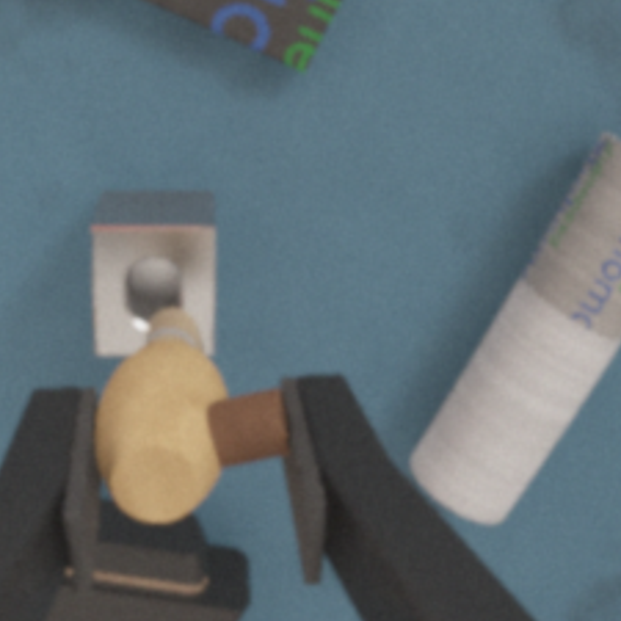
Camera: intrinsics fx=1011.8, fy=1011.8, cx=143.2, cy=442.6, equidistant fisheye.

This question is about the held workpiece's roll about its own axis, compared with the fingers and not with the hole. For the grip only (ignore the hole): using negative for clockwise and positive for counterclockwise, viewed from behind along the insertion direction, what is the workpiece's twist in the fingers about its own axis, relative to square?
13°
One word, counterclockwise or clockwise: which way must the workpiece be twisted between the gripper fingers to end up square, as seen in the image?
clockwise
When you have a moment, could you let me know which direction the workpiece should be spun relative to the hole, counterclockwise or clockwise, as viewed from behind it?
Clockwise
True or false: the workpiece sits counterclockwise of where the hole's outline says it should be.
True.
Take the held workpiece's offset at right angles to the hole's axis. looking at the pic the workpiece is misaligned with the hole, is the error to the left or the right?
to the right
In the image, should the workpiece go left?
Yes
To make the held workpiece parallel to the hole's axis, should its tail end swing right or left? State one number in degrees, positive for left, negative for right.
-2
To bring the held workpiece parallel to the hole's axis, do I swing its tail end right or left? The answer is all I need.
Right
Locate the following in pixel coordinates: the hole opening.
(153,293)
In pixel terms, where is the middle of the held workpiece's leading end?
(176,338)
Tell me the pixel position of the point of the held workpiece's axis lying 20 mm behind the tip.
(166,408)
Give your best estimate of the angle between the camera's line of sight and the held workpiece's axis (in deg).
26
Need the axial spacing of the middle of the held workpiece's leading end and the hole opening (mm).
16.4
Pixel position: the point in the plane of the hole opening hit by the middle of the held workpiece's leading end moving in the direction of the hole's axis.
(178,294)
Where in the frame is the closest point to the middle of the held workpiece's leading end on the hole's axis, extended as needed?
(148,337)
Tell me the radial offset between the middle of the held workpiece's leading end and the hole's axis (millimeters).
3.9
